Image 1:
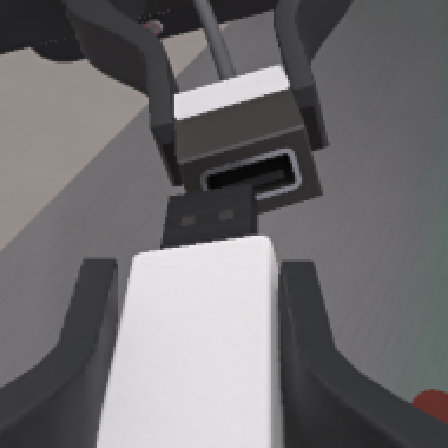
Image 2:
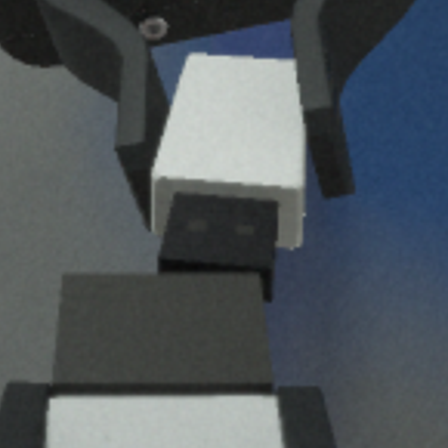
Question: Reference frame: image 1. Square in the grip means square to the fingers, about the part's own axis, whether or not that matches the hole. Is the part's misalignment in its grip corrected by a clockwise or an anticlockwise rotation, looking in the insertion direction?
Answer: Clockwise

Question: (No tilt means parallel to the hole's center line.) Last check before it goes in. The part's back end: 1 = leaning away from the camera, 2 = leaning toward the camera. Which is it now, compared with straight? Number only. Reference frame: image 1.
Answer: 1

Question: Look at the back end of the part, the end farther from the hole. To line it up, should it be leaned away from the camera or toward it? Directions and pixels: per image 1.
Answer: Toward it

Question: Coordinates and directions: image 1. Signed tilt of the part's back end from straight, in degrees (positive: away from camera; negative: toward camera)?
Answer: +8°

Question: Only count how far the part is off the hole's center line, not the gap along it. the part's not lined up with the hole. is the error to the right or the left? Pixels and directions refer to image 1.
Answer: to the left

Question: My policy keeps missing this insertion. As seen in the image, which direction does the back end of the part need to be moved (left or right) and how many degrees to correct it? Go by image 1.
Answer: Right, 9 degrees

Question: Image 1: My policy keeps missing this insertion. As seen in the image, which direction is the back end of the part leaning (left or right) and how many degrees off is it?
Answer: Left, 9 degrees

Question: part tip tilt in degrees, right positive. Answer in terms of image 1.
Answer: 9
